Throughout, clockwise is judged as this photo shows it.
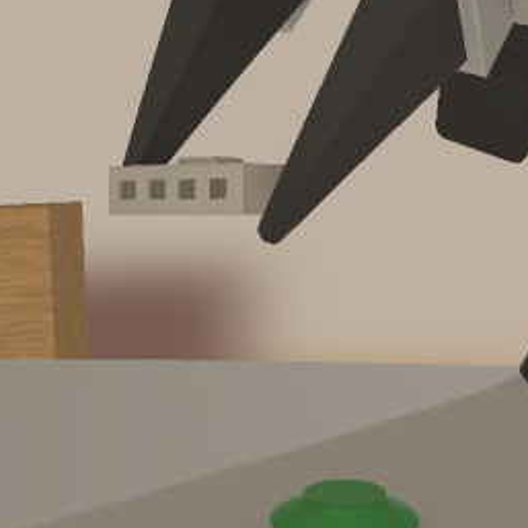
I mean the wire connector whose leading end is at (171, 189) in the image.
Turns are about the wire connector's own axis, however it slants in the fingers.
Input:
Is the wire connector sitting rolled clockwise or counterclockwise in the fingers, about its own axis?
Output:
counterclockwise

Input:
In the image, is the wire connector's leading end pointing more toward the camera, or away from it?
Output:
toward
